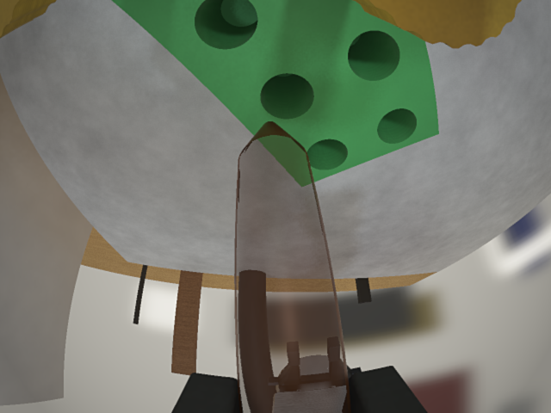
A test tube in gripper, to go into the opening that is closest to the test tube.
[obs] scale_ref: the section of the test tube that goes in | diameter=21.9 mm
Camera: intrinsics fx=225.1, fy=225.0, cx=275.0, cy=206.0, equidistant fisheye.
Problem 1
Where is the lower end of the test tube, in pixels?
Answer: x=270, y=127
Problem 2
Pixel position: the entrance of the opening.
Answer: x=287, y=97
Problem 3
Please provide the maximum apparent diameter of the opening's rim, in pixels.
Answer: 54 px
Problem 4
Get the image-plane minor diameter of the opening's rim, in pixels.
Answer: 45 px
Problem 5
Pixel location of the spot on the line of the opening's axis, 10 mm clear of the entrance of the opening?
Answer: x=288, y=108
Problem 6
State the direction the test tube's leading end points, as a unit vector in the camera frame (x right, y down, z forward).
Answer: [-0.07, -0.82, 0.57]
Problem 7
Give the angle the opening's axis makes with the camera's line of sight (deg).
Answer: 28°
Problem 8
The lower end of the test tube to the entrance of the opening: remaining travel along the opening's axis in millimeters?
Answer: 20 mm
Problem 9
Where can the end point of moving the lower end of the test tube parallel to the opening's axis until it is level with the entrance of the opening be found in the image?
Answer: x=270, y=101
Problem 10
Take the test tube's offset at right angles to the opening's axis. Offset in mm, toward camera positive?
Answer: -2 mm
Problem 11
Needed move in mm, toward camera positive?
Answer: 2 mm
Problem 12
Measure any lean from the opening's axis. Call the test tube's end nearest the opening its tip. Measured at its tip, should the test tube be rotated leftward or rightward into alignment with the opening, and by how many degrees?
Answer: Rightward, 3°
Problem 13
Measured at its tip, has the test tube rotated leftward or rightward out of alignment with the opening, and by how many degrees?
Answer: Leftward, 3°
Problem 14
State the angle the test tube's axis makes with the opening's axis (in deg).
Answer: 3°
